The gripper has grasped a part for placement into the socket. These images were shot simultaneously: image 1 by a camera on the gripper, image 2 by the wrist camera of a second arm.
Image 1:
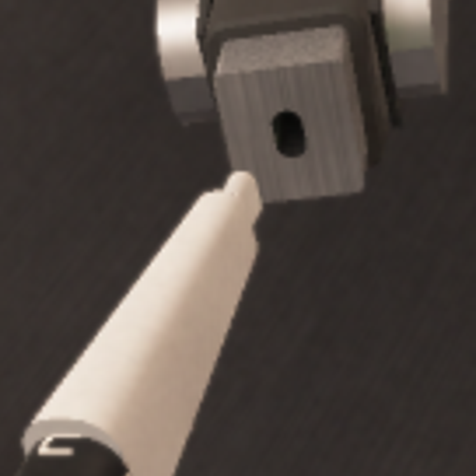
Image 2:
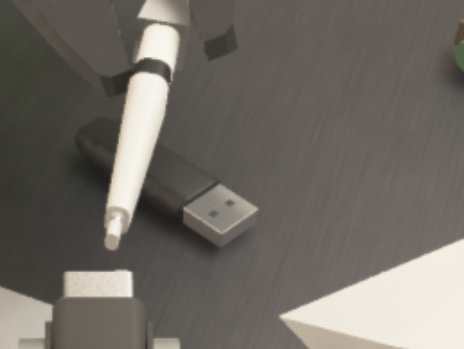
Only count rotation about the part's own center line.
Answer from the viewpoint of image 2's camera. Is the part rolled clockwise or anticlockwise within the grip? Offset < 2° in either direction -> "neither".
clockwise
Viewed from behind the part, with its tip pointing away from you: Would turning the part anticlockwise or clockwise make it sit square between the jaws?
clockwise
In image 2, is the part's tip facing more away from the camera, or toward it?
toward
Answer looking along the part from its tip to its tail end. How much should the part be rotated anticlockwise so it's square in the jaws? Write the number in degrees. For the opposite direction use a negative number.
22
